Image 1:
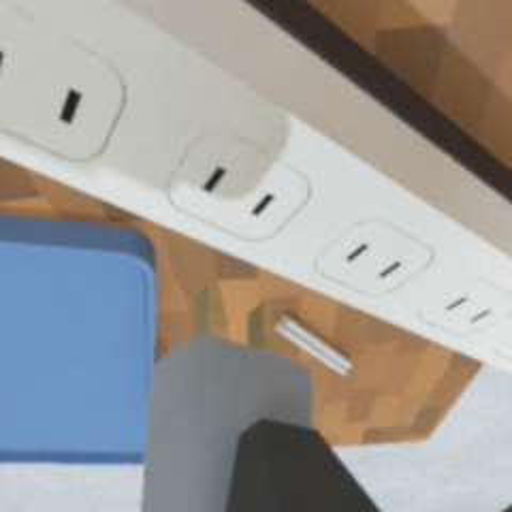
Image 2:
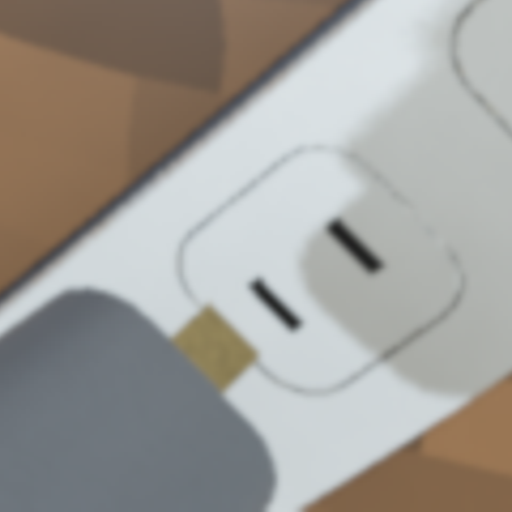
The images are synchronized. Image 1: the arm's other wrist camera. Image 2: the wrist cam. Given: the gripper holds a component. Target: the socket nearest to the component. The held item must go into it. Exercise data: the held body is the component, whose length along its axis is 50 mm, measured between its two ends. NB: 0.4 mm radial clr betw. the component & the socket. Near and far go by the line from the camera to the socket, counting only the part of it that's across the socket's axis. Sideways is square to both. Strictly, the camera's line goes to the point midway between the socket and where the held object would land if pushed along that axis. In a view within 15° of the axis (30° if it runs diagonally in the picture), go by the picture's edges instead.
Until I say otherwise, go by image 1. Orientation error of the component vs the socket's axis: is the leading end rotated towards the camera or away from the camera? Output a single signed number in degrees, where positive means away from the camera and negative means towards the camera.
-4
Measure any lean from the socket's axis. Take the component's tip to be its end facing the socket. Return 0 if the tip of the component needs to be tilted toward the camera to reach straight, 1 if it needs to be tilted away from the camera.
1
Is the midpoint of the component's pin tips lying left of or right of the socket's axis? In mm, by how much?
Left, 2.2 mm
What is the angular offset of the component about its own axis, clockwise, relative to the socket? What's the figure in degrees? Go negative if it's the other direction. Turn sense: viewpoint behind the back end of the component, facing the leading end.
-3
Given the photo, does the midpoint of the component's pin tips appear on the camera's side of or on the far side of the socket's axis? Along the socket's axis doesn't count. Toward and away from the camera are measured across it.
Far side
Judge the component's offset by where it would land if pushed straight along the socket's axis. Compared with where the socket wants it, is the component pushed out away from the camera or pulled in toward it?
Pushed out
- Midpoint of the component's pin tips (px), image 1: (232, 298)
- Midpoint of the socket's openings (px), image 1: (239, 192)
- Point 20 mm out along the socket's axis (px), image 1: (242, 267)
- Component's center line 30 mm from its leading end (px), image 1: (230, 436)
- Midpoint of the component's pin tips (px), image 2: (191, 364)
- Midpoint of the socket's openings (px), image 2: (314, 276)
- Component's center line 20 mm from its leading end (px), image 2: (80, 469)
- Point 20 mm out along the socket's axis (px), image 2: (247, 372)
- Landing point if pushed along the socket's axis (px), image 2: (282, 247)
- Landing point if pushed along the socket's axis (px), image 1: (229, 206)
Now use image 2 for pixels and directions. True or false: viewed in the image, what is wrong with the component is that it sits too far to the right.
False
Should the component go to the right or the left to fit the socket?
It should go to the right.
